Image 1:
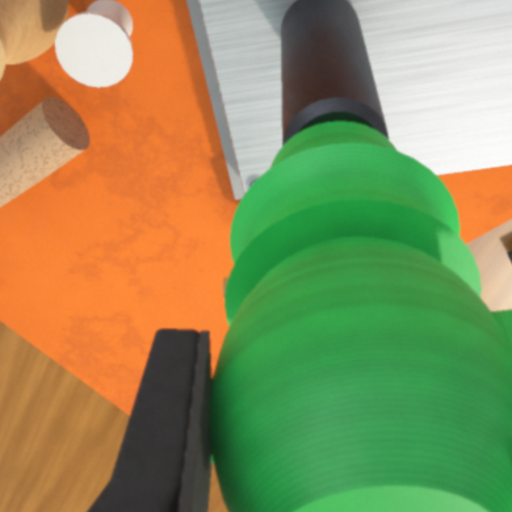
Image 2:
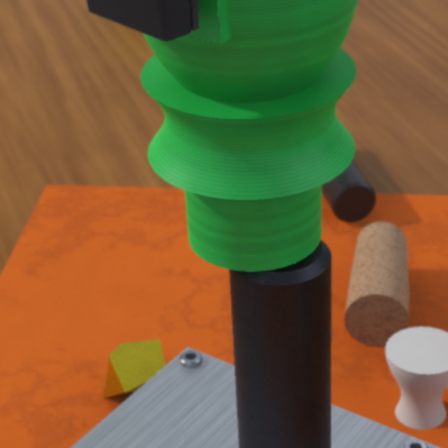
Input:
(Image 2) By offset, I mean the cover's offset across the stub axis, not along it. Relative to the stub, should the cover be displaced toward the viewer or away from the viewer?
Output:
Toward the viewer

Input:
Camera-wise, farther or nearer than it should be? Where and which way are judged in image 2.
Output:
Farther

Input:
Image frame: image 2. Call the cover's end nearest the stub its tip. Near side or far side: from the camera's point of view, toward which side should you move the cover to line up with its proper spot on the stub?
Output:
Near side

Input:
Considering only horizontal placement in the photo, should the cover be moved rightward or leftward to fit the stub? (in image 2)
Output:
It should be moved rightward.
